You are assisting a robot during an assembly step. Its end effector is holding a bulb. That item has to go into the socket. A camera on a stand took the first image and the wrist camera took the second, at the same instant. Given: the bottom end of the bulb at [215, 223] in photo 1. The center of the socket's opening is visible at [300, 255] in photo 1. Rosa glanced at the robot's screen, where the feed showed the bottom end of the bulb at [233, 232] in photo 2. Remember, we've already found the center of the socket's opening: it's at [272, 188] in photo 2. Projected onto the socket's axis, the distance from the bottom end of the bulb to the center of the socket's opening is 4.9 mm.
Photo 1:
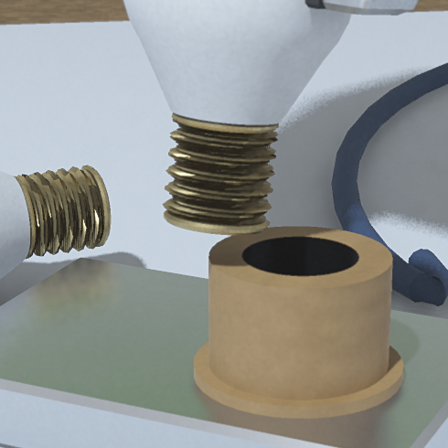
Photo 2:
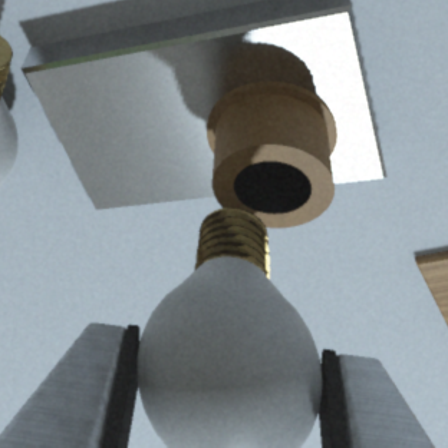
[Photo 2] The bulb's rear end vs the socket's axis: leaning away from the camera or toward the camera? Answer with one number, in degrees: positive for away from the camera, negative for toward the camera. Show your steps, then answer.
Leading end at [233, 232]
30 mm back along its center line: [227, 362]
If it were straight, that would be at [228, 379]
The difference has a component of 15.3 px toward the camera
At about 3.36 px/mm, that's 15.3 / 3.36 = 4.6 mm
Its rear end leans asin(4.6 / 30) = 9° that way, so its leading end points away from the camera
=> -9
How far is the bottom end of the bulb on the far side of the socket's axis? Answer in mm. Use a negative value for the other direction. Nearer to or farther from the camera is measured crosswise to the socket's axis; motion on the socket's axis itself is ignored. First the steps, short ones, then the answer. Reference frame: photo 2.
Photo 2: leading end at [233, 232], socket at [272, 188]
Photo 1: leading end at [215, 223], socket at [300, 255]
Let g be the gap along the axis, d the offset away from photo 2's camera, and s the offset to the right in photo 2
s ≈ -7.6 mm
In photo 2 it looks 8.9 mm out along the axis: 0.74 g + 0.68 d + 0.02 s = 8.9
In photo 1 it looks 3.9 mm out along the axis: 0.94 g - 0.27 d - 0.2 s = 3.9
Solving: g = 4.8 mm, d = 8.0 mm
=> 8.0
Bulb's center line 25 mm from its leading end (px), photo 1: [234, 27]
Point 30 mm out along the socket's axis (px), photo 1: [304, 26]
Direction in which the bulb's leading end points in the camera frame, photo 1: [-0.10, 0.97, 0.23]
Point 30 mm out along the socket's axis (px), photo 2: [275, 328]
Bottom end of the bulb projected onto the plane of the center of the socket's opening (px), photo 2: [234, 213]
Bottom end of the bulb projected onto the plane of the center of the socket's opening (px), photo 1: [215, 259]
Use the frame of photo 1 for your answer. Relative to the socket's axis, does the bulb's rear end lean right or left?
Right
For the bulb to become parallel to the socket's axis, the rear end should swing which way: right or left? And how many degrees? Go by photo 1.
Left, 5°
